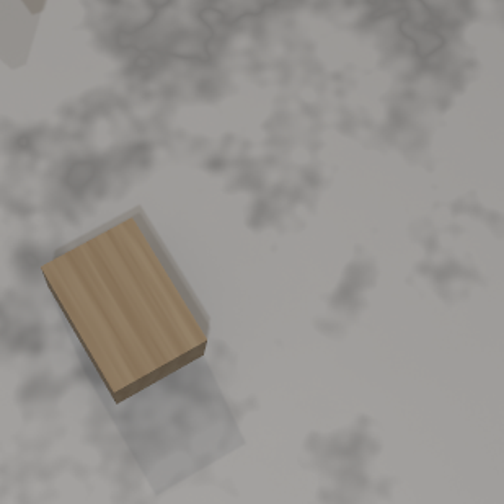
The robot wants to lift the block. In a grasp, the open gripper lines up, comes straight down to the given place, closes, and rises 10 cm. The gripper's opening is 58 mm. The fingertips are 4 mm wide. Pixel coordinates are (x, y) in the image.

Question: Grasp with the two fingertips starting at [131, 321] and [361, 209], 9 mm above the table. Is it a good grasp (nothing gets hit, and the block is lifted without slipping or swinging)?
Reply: No.
